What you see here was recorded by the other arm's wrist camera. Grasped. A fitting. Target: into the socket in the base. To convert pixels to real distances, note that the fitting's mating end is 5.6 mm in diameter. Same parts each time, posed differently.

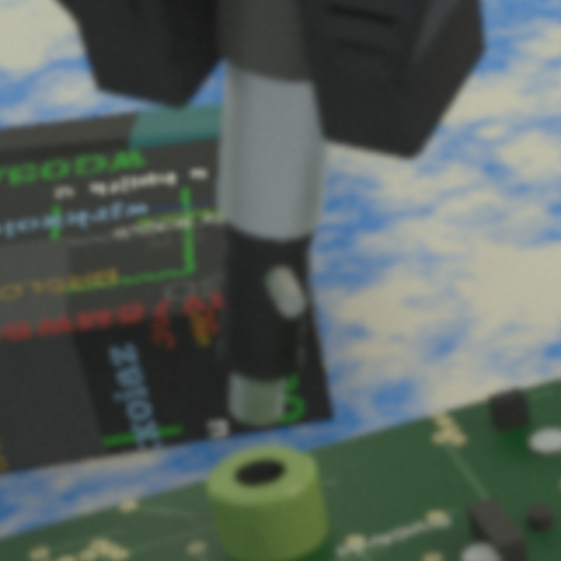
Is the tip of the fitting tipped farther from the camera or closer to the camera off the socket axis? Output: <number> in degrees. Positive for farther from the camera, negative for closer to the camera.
10
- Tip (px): (256, 409)
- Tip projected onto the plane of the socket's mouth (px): (269, 462)

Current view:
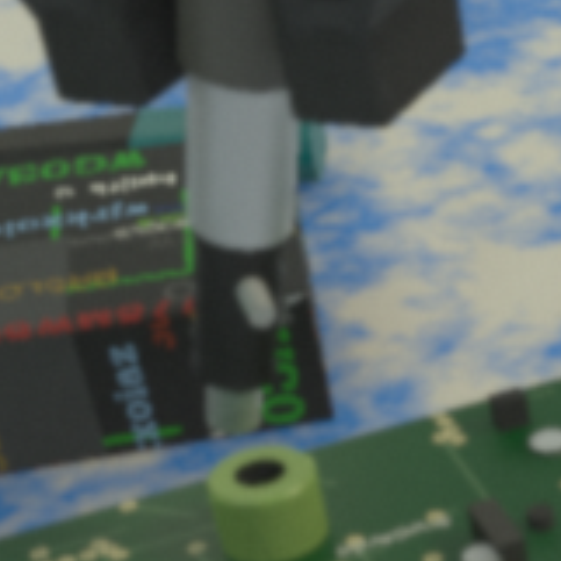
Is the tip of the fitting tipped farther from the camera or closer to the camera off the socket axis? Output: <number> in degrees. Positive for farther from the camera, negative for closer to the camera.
10
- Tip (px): (233, 419)
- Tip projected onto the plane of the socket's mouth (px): (247, 474)

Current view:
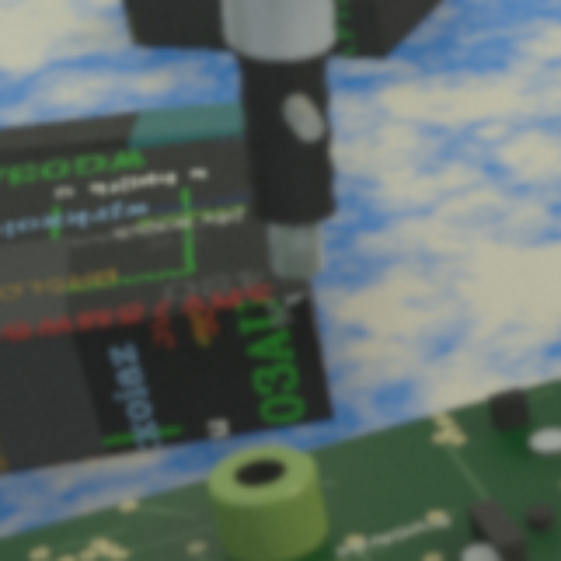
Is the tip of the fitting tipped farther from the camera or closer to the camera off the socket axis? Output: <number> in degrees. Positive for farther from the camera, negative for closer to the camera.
5
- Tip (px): (298, 266)
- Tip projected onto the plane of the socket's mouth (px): (334, 436)

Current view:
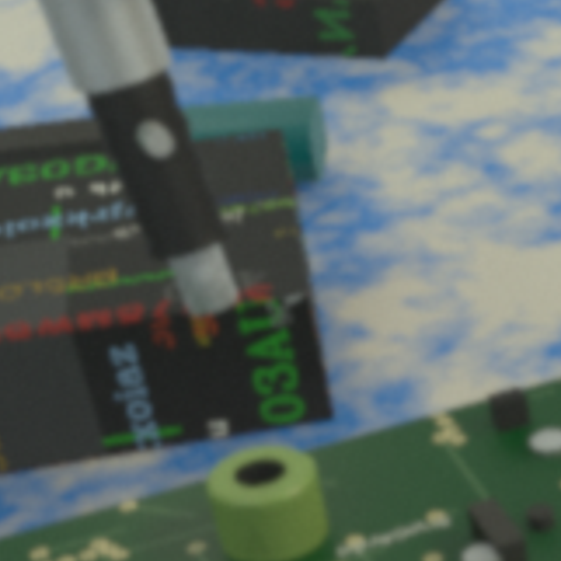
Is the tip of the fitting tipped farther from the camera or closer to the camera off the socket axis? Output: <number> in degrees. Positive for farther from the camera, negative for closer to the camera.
-9
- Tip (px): (214, 304)
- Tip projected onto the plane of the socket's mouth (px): (245, 431)

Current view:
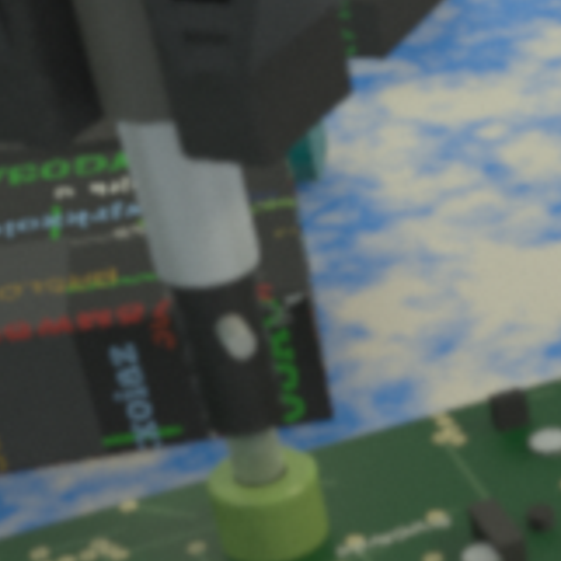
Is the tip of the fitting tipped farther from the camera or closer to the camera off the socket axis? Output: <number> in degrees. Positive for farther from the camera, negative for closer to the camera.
0
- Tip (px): (259, 471)
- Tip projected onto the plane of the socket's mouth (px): (259, 472)
